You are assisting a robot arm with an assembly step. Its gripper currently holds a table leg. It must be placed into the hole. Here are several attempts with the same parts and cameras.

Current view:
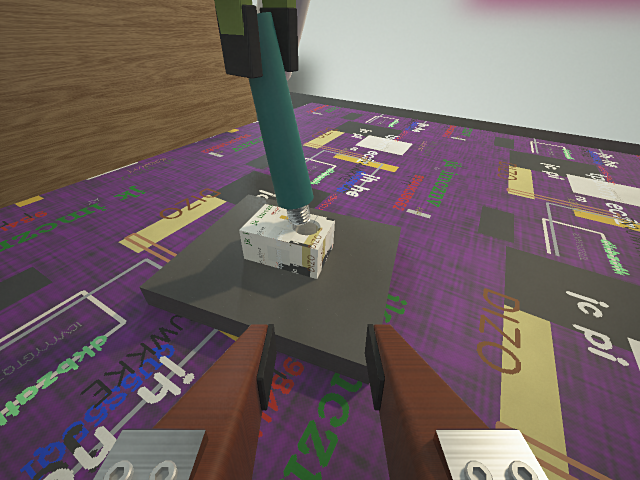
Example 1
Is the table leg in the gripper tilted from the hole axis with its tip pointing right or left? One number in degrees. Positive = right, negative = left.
10
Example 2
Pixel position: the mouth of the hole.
(306, 226)
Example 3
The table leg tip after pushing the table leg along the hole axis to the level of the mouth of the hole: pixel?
(300, 222)

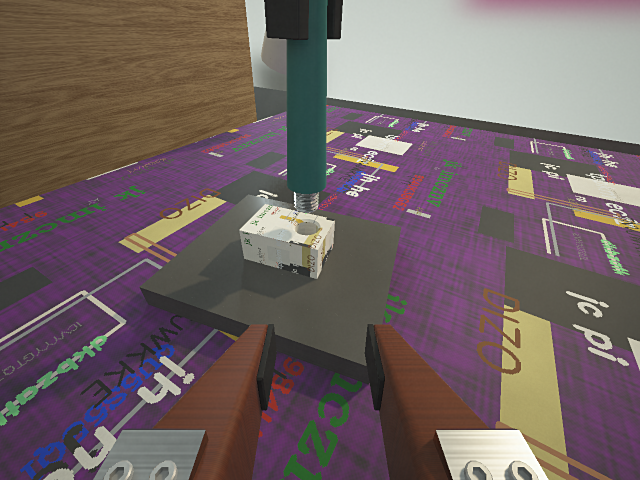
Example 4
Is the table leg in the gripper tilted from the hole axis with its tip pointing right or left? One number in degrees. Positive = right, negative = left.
0
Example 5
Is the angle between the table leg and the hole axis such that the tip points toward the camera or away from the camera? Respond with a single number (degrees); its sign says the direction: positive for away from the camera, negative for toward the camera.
0
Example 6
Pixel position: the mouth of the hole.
(306, 226)
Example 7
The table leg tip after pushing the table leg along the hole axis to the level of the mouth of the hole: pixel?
(306, 226)

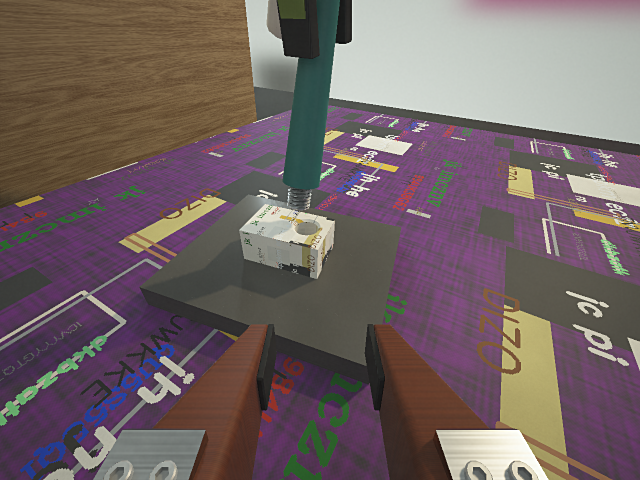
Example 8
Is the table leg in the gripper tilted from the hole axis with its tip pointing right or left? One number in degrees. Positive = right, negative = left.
-7
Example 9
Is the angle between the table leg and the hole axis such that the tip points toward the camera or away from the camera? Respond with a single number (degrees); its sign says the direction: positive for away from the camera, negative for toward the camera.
-9
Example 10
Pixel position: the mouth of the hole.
(306, 226)
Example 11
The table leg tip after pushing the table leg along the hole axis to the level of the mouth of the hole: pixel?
(298, 220)
